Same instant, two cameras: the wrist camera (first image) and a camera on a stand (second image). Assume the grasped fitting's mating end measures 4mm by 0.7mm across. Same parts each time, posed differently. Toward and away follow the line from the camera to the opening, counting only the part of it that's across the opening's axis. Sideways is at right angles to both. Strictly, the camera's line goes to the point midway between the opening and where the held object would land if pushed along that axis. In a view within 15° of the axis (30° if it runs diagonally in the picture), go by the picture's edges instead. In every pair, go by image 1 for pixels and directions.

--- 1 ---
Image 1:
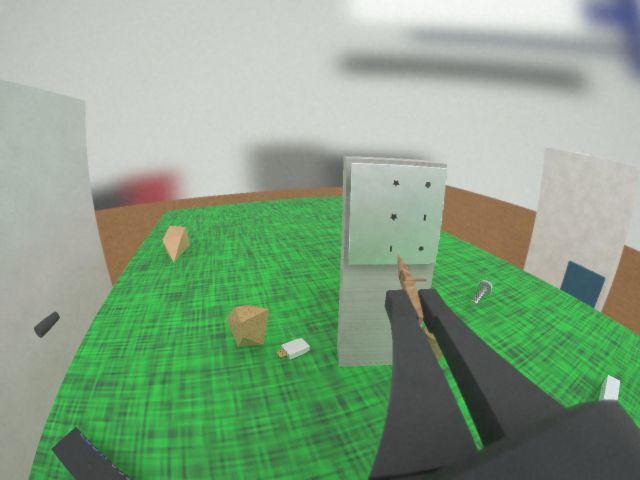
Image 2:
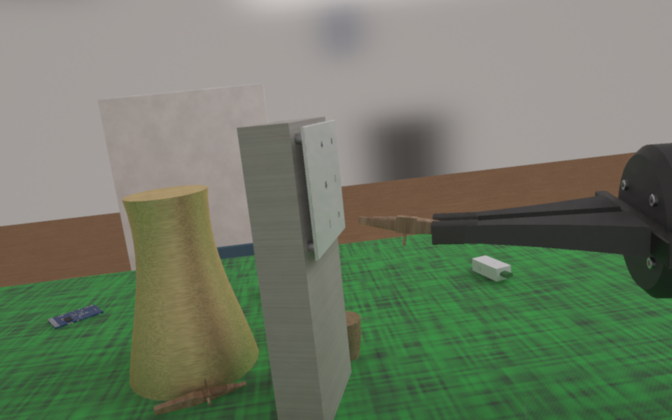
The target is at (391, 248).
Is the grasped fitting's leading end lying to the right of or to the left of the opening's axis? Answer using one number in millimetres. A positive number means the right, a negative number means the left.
0.7
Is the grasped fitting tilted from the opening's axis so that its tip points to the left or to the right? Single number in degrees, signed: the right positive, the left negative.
4
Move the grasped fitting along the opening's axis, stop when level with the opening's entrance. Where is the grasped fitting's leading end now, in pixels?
(392, 247)

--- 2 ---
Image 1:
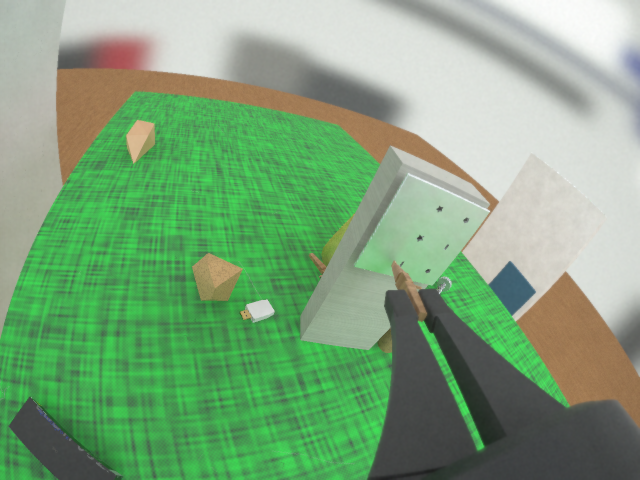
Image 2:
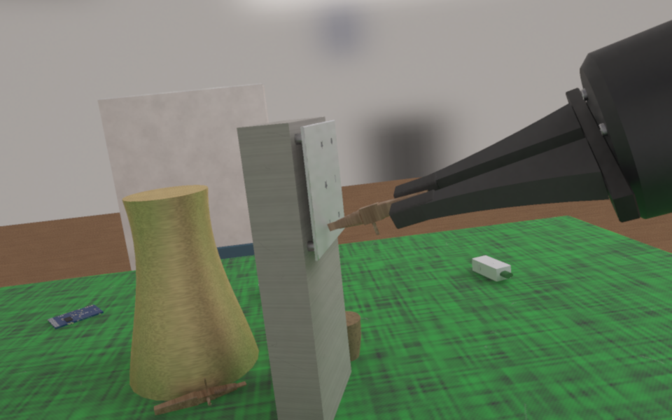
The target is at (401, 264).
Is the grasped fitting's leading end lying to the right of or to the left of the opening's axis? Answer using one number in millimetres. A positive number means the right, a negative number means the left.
-4.6
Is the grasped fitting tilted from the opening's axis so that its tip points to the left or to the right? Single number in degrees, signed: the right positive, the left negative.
-6
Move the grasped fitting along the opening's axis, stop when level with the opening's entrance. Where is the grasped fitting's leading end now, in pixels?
(392, 262)

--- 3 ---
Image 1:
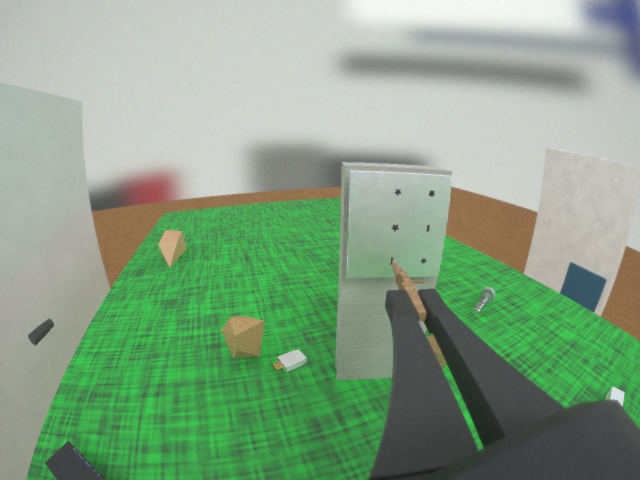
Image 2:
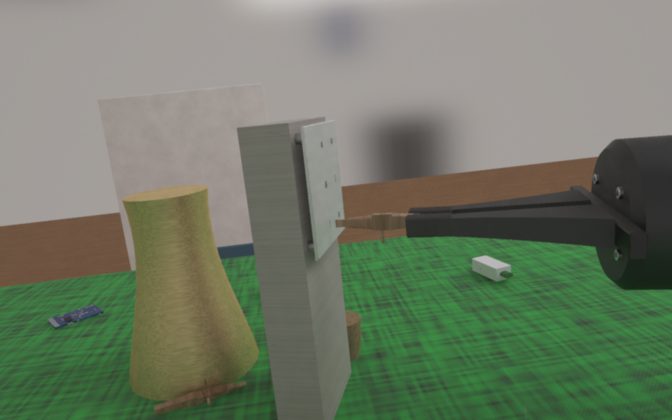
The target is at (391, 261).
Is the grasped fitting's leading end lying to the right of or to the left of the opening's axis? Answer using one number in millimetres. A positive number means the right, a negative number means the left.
0.0
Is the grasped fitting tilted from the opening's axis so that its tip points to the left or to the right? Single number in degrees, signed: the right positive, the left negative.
0
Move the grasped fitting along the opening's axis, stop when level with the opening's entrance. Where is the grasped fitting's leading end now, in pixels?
(391, 261)

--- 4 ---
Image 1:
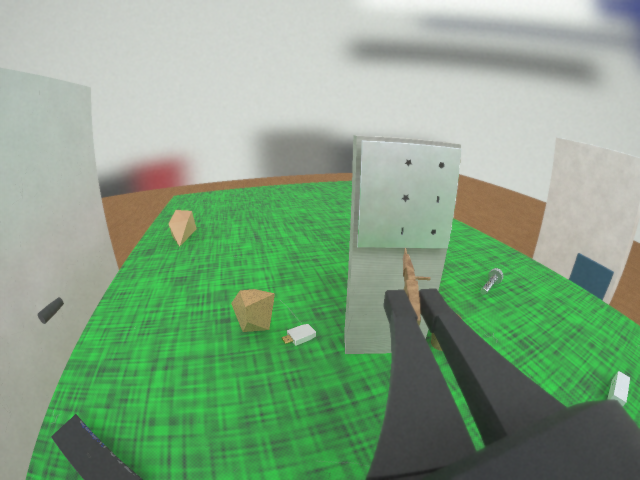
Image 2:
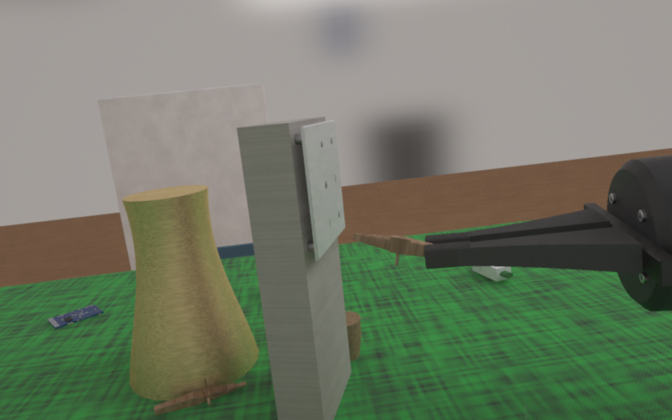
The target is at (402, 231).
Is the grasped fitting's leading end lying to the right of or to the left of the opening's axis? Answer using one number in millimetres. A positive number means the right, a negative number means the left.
-0.4
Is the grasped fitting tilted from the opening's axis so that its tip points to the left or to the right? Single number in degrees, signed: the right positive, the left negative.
6
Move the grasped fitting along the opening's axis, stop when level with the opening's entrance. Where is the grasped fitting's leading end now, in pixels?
(400, 242)
